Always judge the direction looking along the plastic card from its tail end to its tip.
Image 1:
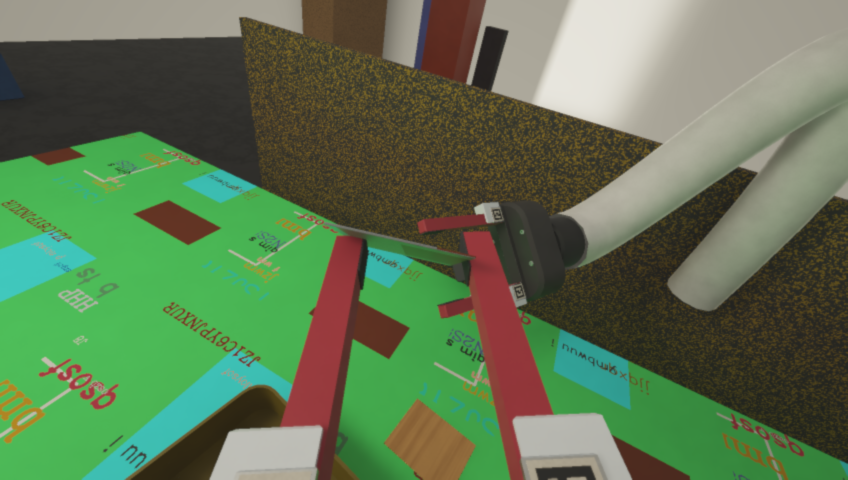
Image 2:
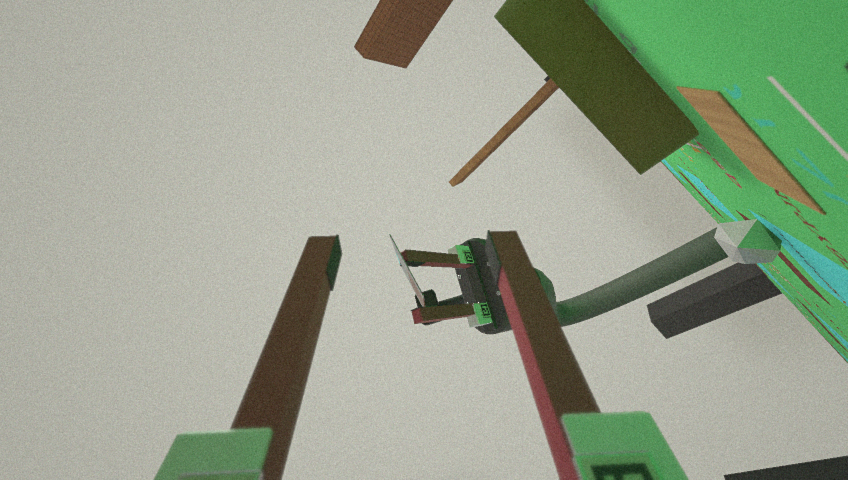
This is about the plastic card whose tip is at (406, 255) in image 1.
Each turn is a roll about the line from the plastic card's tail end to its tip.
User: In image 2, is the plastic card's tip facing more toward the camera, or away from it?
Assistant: Toward

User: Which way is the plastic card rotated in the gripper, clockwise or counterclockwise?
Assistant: Clockwise

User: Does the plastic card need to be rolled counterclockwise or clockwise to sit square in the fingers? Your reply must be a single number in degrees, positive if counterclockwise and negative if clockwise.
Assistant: 15
